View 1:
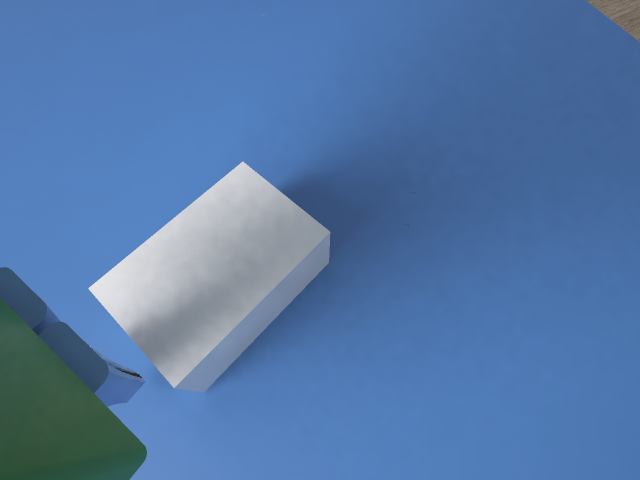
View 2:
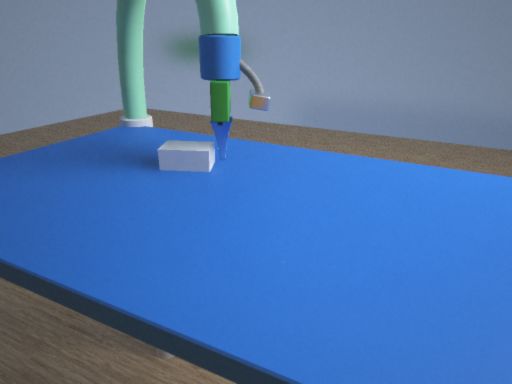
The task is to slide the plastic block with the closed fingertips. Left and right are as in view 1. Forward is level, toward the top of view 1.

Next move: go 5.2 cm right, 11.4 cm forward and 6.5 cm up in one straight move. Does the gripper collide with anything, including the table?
Yes.
